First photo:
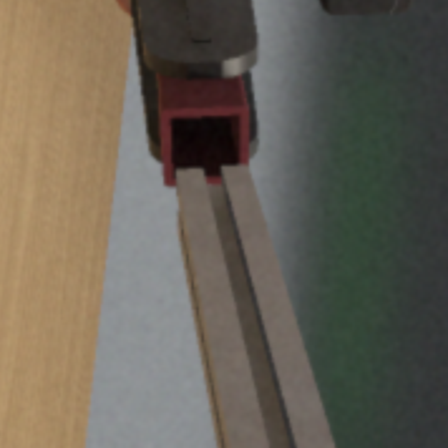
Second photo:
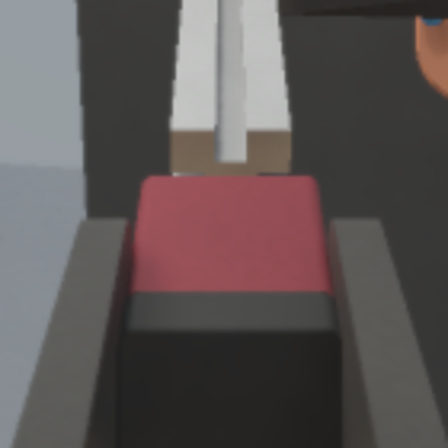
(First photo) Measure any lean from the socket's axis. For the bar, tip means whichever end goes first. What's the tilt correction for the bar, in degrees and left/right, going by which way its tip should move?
3° right
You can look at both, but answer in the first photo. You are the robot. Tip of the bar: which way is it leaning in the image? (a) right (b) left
b
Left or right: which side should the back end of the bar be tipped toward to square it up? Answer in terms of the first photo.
Left
